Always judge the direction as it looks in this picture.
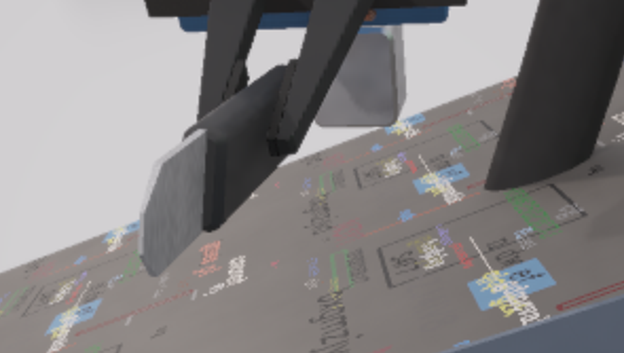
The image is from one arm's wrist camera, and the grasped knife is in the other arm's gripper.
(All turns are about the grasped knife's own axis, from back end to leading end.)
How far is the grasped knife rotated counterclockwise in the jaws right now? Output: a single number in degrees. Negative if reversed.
-8

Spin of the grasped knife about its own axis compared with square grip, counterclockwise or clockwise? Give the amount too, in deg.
clockwise, 8°
